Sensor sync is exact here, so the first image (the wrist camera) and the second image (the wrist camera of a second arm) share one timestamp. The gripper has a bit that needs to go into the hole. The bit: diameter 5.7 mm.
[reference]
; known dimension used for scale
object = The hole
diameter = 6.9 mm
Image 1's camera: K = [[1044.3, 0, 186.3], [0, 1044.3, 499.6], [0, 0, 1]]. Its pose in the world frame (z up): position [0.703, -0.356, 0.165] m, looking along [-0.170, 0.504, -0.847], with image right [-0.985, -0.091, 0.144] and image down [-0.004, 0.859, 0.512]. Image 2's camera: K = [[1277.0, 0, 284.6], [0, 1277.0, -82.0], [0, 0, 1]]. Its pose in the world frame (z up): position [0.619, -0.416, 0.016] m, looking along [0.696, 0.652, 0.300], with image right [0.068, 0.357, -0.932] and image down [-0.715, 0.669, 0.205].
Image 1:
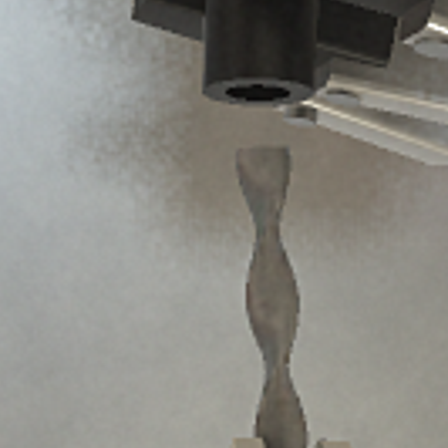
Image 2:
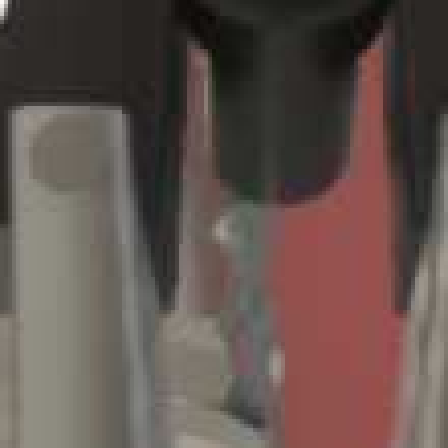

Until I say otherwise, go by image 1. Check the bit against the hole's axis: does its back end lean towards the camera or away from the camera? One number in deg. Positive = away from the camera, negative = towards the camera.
4
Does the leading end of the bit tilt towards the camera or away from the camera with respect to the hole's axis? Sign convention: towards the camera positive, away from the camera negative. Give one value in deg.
4
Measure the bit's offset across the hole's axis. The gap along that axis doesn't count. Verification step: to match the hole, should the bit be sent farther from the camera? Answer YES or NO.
YES
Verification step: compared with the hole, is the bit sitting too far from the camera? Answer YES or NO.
NO
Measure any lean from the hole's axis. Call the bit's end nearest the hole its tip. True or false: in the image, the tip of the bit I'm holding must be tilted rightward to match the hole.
True
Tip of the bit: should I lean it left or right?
Right.
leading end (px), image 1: (262, 148)
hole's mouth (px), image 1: (258, 93)
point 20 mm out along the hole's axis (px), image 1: (250, 287)
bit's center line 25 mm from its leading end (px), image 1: (278, 391)
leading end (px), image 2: (237, 181)
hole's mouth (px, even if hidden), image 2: (278, 142)
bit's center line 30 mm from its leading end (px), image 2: (247, 379)
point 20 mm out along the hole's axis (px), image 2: (274, 267)
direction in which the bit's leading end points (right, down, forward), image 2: [-0.01, -0.78, -0.63]
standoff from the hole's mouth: 6 mm
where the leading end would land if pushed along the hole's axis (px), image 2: (237, 139)
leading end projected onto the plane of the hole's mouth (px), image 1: (264, 85)
